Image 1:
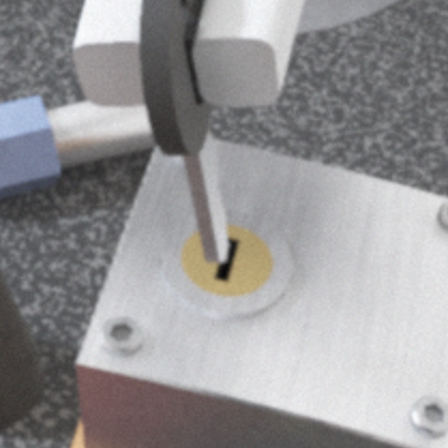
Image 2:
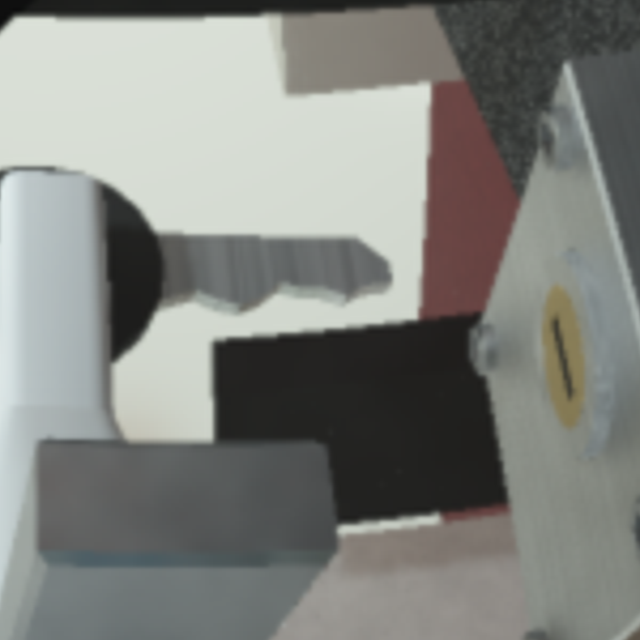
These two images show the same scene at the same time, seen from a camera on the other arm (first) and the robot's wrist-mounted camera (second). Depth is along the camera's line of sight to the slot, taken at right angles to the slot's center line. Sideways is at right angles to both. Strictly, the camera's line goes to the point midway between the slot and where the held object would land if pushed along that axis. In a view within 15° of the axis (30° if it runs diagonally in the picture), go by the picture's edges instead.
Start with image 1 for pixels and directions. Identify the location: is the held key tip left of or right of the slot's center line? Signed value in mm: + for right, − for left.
-1.2
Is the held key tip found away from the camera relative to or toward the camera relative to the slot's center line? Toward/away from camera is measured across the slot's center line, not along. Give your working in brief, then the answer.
Image 1: tip at (219, 252), slot at (227, 259)
Image 2: tip at (388, 276), slot at (562, 356)
Let g be the gap along the axis, d the offset away from image 1's camera, and s the offset to the right in image 1
s ≈ -1.2 mm
In image 1 it looks 0.8 mm out along the axis: 0.62 g + 0.79 d + 0.01 s = 0.8
In image 2 it looks 16.5 mm out along the axis: 0.96 g - 0.13 d + 0.23 s = 16.5
Solving: g = 15.9 mm, d = -11.5 mm
=> Toward
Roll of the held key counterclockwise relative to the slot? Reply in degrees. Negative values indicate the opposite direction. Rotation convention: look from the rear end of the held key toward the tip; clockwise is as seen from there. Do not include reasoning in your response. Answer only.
5
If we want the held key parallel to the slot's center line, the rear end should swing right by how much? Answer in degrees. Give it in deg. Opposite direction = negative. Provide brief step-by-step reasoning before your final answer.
Tip at (219, 252)
30 mm back along its center line: (187, 85)
If it were straight, that would be at (241, 91)
The difference has a component of 55.1 px left
At about 9.01 px/mm, that's 55.1 / 9.01 = 6.1 mm
Its rear end leans asin(6.1 / 30) = 12° that way, so its tip points right
=> 12
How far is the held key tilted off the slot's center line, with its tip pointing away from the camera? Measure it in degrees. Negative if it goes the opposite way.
-1
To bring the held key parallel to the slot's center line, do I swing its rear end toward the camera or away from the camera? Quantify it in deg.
Toward, 1 deg
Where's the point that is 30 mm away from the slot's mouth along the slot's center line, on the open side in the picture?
(247, 124)
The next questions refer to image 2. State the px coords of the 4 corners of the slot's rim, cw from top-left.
(556, 312), (574, 392), (569, 401), (552, 322)
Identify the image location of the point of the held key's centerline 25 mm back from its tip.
(142, 273)
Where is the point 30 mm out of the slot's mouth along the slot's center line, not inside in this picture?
(258, 392)
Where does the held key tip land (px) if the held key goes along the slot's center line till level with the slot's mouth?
(540, 257)
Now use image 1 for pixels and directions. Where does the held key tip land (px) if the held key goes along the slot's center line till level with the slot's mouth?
(210, 316)
